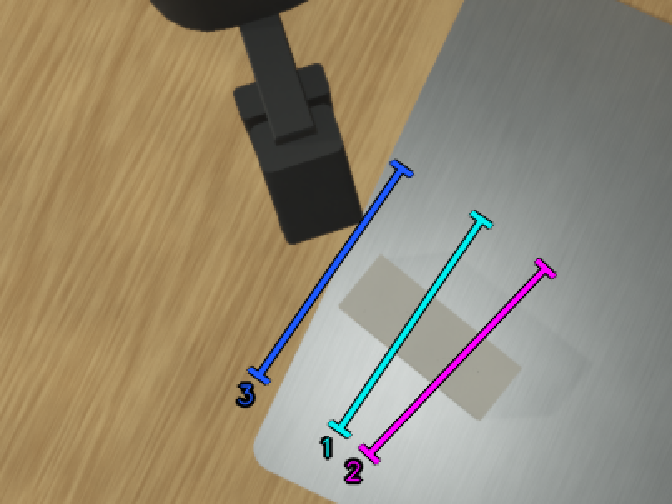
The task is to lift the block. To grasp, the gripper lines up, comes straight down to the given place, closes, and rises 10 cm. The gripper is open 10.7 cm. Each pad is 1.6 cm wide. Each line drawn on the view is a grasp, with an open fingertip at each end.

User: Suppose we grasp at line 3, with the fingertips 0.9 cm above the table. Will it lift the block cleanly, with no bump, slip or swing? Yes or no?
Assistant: No
